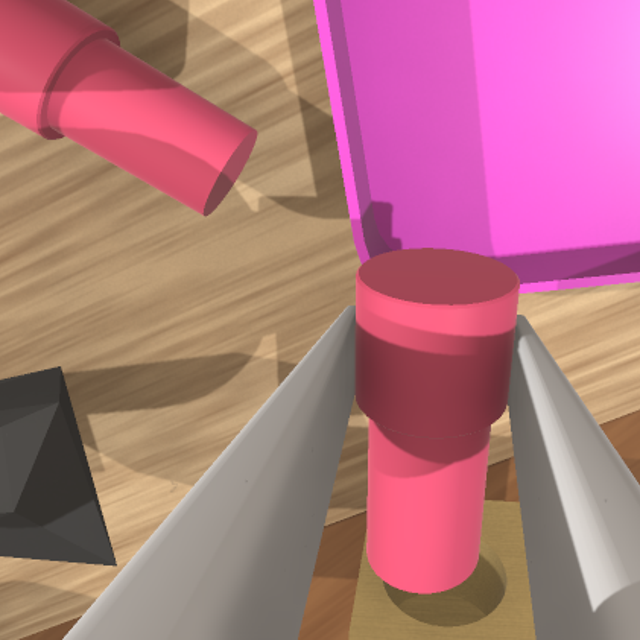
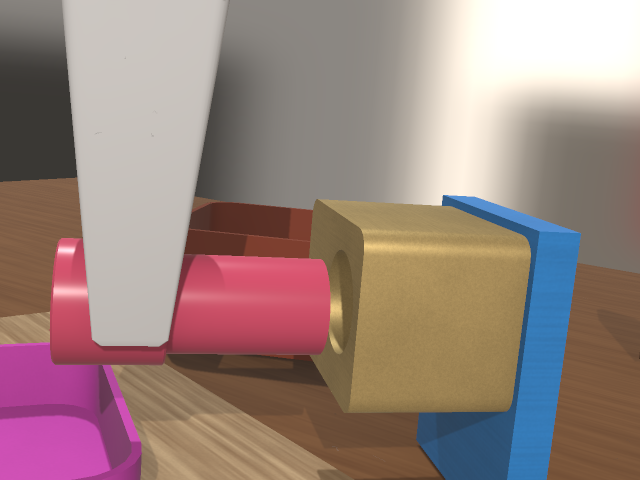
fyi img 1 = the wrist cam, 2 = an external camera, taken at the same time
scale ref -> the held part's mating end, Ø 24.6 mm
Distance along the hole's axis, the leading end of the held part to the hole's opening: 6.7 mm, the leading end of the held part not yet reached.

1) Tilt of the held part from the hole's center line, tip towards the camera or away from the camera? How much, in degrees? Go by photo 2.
Away, 1°
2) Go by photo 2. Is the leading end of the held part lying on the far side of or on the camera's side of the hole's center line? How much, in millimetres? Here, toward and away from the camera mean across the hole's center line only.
Camera's side, 5 mm
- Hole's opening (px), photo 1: (444, 573)
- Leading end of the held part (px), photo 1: (423, 548)
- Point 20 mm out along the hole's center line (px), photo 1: (450, 500)
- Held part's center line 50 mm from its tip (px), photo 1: (434, 343)
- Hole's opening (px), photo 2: (339, 301)
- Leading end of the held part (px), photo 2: (318, 306)
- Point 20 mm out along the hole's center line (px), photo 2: (264, 299)
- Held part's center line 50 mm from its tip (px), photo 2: (118, 302)
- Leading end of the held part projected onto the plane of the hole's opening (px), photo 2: (343, 307)
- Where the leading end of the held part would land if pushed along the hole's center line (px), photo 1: (421, 571)
